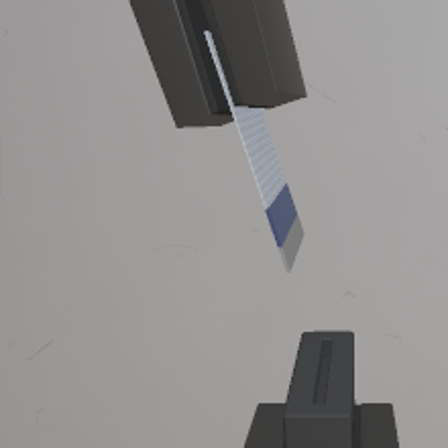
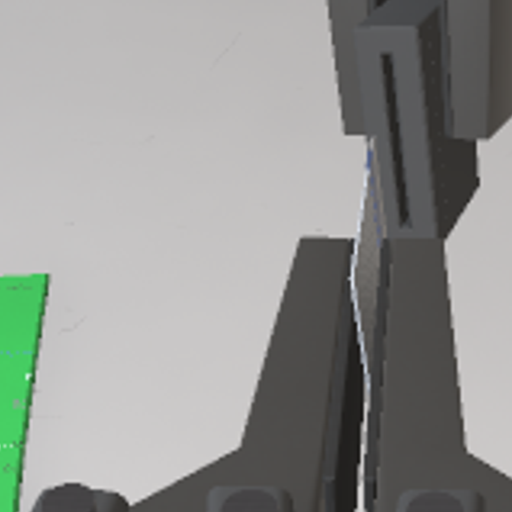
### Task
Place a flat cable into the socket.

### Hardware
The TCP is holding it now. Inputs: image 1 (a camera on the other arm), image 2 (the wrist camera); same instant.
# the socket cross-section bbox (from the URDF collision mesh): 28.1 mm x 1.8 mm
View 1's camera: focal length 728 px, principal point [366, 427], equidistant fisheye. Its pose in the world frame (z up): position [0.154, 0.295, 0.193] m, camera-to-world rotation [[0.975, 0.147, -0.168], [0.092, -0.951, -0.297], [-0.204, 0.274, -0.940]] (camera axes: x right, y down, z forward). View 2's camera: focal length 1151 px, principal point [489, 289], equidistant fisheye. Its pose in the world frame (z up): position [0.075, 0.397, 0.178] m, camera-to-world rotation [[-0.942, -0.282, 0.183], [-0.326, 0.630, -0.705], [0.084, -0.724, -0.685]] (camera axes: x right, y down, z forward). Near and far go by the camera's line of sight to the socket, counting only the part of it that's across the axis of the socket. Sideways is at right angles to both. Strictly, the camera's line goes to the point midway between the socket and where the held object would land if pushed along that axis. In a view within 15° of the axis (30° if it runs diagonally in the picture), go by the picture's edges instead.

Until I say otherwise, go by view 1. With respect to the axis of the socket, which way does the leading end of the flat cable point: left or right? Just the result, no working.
right
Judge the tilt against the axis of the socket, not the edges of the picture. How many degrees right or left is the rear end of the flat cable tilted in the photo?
17° left.
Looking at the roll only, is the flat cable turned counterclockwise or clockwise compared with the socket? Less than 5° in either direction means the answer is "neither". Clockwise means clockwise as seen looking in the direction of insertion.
neither
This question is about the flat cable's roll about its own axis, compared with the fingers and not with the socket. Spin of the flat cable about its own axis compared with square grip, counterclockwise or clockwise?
counterclockwise
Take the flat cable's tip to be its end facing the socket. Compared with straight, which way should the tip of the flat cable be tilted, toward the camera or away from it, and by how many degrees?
Away from the camera, 2°
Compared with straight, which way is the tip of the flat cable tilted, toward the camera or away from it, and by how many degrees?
Toward the camera, 2°
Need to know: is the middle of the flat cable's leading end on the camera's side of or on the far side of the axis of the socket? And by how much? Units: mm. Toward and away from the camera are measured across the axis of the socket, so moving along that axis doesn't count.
far side, 4.7 mm
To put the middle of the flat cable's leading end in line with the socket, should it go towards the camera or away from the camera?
towards
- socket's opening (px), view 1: [322, 367]
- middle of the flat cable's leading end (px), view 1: [296, 251]
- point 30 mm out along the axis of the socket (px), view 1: [319, 188]
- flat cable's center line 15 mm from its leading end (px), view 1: [267, 166]
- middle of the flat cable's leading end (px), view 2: [383, 229]
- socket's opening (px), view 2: [396, 144]
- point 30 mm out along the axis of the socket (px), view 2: [320, 236]
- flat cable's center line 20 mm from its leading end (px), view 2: [376, 304]
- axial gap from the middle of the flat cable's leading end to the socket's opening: 18.9 mm
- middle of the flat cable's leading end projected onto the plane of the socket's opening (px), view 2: [426, 172]
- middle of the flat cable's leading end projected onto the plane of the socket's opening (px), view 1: [300, 357]
